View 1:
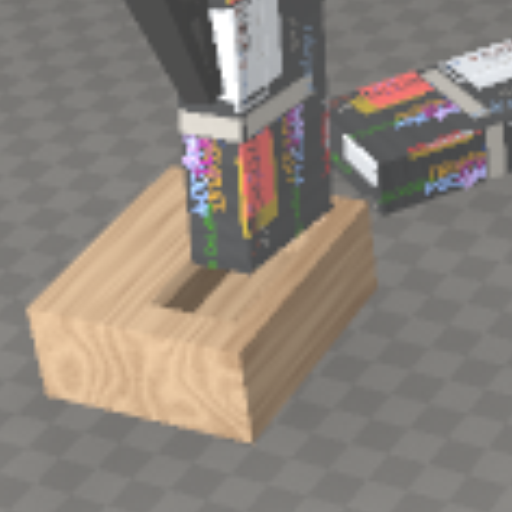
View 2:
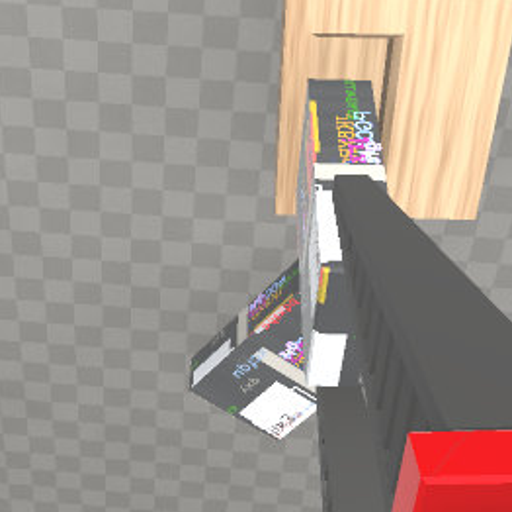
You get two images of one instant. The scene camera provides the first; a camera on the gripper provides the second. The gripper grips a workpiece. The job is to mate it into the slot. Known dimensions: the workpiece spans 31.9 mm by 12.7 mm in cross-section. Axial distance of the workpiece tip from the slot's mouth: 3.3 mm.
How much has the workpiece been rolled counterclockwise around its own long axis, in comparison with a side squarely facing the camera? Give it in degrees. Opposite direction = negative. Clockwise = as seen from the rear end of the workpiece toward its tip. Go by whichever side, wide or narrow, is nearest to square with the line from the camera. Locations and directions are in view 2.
-10
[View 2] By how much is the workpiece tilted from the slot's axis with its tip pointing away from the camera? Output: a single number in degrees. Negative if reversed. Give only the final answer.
-8
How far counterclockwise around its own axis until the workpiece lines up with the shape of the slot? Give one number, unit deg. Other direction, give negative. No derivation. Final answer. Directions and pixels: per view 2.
+1
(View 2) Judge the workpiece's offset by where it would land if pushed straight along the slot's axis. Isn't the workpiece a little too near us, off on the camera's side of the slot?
No
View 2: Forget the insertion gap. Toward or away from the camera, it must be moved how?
Toward the camera
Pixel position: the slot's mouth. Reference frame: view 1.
(240, 259)
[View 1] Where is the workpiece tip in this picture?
(264, 237)
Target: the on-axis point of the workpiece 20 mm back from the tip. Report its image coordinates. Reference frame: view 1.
(257, 139)
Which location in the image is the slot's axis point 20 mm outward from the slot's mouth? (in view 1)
(227, 169)
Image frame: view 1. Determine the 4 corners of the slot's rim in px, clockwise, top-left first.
(247, 206), (317, 219), (232, 316), (160, 301)
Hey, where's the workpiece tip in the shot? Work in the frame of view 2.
(331, 139)
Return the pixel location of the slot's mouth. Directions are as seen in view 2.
(348, 116)
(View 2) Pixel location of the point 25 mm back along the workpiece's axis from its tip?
(338, 221)
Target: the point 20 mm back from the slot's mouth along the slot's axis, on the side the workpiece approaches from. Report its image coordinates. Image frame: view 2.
(356, 167)
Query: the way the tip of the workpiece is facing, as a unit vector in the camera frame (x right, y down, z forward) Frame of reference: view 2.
[0.05, -0.70, 0.71]
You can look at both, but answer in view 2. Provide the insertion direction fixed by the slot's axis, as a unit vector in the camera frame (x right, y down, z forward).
[0.06, -0.59, 0.81]
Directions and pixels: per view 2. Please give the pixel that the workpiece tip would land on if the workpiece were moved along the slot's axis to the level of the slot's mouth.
(330, 131)
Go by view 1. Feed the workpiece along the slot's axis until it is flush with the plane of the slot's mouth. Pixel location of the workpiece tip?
(266, 251)
